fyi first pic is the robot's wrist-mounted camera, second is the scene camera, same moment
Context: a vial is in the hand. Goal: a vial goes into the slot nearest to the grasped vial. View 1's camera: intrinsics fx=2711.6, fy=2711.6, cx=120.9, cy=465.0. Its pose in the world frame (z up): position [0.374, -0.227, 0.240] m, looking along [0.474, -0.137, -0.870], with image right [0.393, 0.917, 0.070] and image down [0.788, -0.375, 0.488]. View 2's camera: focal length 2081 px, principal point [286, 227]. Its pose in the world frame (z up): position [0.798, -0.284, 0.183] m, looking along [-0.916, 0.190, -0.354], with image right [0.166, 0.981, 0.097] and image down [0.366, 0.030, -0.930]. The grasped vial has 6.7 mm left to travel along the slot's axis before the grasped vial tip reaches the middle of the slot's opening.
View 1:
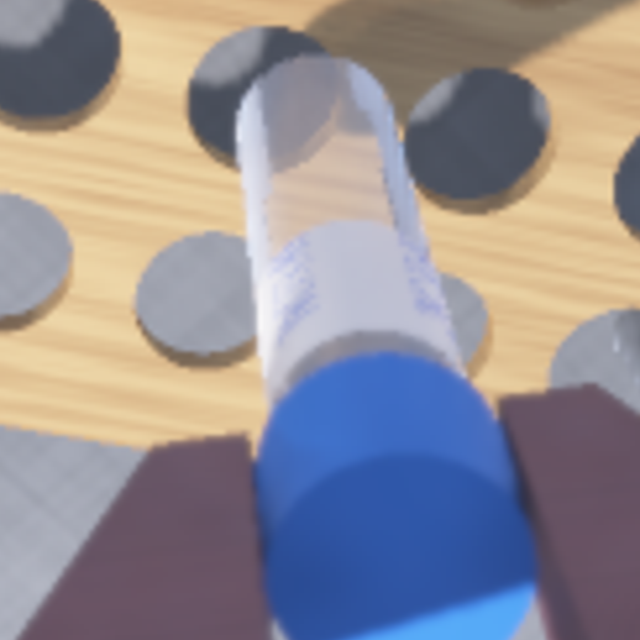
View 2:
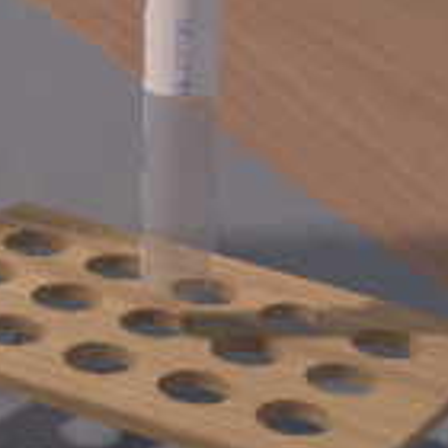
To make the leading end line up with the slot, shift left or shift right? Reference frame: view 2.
Left

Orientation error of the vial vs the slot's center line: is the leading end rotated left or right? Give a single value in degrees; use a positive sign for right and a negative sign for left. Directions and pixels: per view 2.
3

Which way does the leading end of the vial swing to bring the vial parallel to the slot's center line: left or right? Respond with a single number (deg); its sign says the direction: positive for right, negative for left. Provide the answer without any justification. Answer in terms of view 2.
-3

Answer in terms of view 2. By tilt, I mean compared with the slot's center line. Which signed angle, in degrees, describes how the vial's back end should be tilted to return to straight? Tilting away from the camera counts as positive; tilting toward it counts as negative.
-4°

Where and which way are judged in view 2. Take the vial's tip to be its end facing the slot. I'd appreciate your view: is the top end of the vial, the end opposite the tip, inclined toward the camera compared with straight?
No

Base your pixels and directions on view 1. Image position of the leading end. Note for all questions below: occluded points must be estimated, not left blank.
[314, 126]

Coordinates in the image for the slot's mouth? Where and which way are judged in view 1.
[264, 101]

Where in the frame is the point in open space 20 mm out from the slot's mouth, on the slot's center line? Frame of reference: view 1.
[295, 199]

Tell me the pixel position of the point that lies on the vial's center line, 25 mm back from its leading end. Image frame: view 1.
[336, 241]

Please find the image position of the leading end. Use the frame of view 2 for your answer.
[175, 291]

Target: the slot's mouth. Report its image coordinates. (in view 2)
[155, 323]

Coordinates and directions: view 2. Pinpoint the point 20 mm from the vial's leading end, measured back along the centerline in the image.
[178, 182]

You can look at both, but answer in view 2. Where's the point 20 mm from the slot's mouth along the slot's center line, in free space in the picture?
[163, 218]

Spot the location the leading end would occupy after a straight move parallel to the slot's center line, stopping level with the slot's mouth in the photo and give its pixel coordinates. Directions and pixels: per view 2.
[172, 325]

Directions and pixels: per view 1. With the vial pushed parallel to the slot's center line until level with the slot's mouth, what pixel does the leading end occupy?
[303, 95]

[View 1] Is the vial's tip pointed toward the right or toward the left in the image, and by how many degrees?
Toward the right, 3°
